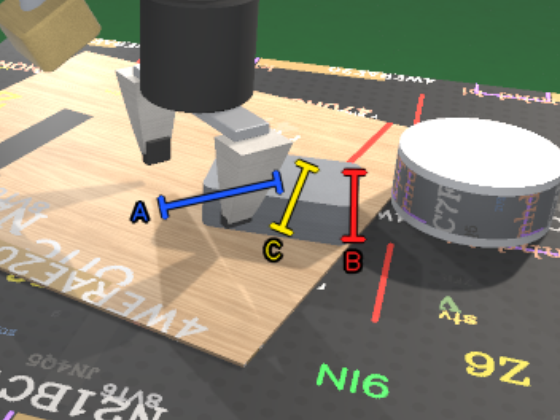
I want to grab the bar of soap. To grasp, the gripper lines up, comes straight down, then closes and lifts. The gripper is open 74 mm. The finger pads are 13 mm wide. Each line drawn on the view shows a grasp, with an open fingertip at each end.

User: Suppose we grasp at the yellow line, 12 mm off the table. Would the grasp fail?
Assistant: No.
